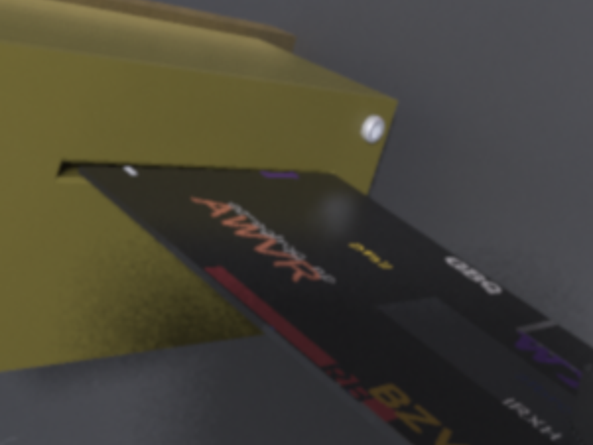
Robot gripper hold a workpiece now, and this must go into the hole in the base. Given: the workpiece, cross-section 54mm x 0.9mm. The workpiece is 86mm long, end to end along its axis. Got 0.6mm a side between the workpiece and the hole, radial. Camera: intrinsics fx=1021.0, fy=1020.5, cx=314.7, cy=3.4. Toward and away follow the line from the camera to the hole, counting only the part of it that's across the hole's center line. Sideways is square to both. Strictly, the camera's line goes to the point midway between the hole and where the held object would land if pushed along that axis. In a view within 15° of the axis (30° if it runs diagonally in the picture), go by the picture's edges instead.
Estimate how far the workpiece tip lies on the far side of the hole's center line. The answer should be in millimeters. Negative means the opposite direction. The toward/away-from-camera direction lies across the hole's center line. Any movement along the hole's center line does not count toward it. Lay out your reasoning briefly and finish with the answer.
Leading end at (222, 172), hole at (213, 176)
Gap along the axis ≈ 2.2 mm
Pushed straight in, it lands at (213, 166)
Its miss has a component of 5.5 px to the near side
Scale that way ≈ 4.45 px/mm
Offset = 5.5 / 4.45 = 1.2 mm
So: -1.2

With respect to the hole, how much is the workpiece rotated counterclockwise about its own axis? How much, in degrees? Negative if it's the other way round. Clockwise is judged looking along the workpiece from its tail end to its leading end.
0

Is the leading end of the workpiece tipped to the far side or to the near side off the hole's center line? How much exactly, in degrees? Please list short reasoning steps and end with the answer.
If it were straight, the workpiece would be seen about 49° from end-on
It's seen about 53° from end-on
Its tail end leans 53 - 49 = 4° to the far side, so its leading end points to the near side
So: near side, 4 degrees

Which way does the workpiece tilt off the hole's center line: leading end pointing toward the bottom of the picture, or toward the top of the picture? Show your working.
Leading end at (222, 172)
50 mm back along its center line: (497, 376)
If it were straight, that would be at (506, 338)
The difference has a component of 37.8 px toward the bottom of the picture
At about 8.82 px/mm, that's 37.8 / 8.82 = 4.3 mm
Its tail end leans asin(4.3 / 50) = 5° that way, so its leading end points toward the top of the picture
So: up

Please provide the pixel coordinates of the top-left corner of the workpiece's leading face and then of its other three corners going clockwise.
(87, 165), (327, 172), (325, 177), (85, 171)

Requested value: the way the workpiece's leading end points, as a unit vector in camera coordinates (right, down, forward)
[-0.70, -0.38, 0.61]

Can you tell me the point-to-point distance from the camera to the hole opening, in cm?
15.5 cm

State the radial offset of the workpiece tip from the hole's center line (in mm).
1.7 mm
